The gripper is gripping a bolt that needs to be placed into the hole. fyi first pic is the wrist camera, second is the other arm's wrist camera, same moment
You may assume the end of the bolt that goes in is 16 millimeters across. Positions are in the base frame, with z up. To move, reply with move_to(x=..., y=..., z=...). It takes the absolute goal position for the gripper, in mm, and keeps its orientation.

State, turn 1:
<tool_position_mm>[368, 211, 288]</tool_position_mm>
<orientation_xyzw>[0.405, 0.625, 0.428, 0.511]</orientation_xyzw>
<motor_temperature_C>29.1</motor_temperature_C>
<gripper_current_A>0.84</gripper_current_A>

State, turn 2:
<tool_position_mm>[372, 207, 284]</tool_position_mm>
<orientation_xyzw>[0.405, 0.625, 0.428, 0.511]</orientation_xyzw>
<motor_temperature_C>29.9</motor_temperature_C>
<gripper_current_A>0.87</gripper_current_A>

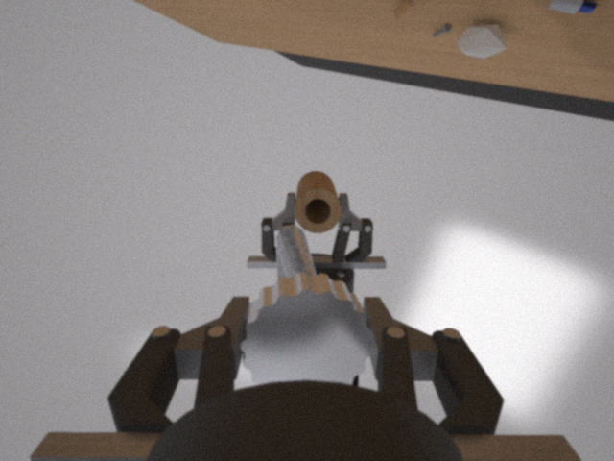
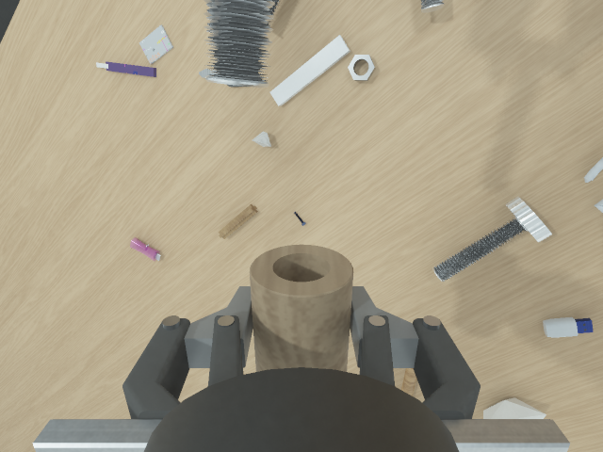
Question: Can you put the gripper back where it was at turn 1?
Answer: move_to(x=368, y=211, z=288)
